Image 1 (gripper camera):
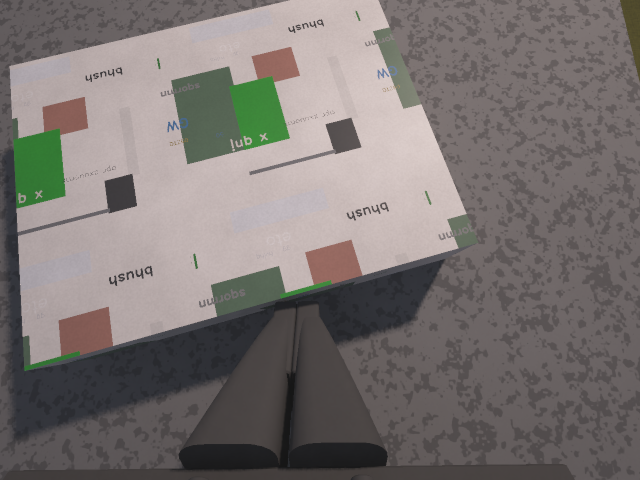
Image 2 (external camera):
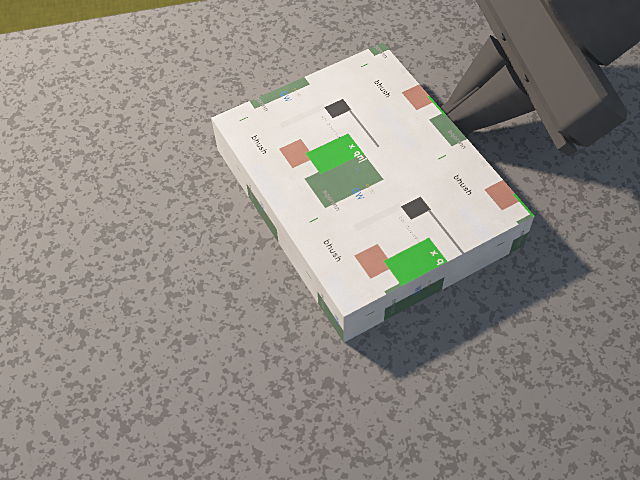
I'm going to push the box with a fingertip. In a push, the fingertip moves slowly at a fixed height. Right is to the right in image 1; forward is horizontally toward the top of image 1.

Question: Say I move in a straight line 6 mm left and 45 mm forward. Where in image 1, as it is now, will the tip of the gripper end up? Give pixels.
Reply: [285, 207]

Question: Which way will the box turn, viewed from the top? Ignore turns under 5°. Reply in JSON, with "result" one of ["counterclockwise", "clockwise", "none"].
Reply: {"result": "counterclockwise"}

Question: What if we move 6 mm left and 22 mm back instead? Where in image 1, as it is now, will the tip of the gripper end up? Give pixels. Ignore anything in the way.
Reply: [279, 382]
